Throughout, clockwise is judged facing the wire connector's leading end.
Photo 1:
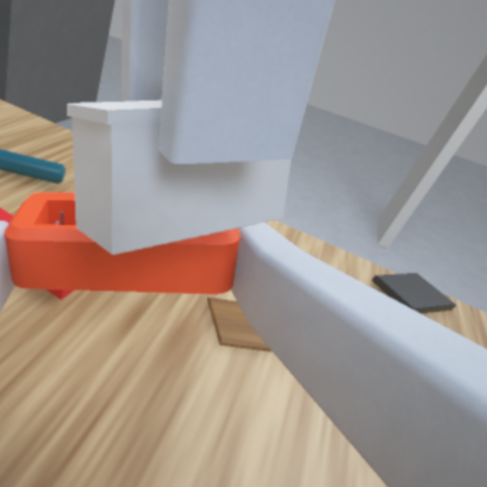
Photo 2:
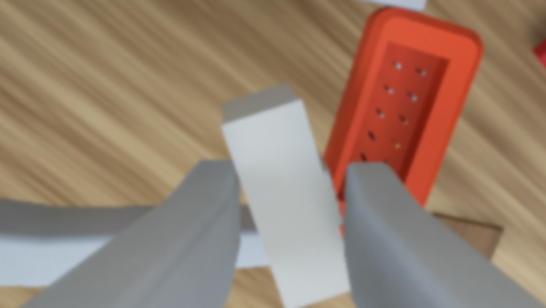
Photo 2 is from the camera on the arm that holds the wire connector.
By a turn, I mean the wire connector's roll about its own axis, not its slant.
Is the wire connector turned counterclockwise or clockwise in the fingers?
clockwise

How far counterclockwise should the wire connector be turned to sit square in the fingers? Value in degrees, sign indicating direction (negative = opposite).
+17.6
